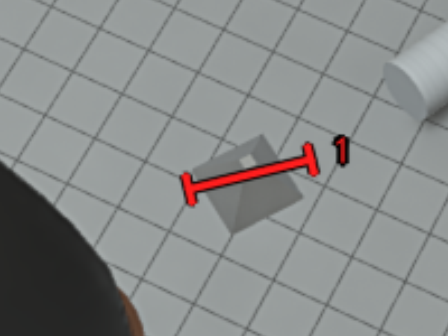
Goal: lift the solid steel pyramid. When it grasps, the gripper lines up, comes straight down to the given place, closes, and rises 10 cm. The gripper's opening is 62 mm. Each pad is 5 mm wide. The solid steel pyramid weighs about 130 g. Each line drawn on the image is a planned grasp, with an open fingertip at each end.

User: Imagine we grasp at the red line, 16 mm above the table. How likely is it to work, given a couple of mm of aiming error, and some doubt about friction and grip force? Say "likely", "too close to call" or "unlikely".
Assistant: unlikely
